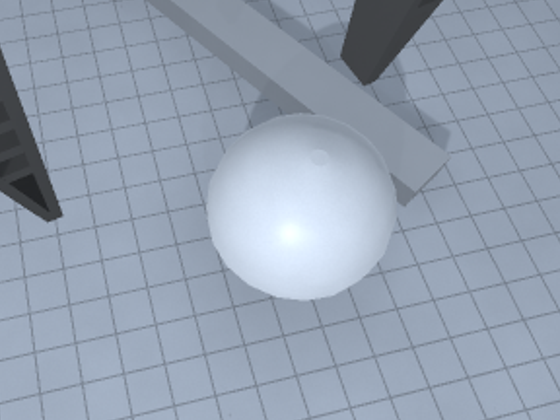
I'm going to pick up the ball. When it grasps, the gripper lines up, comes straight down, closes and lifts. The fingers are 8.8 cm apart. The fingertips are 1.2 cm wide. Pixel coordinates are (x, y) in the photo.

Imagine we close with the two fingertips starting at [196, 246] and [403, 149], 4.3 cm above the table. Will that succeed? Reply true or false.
true
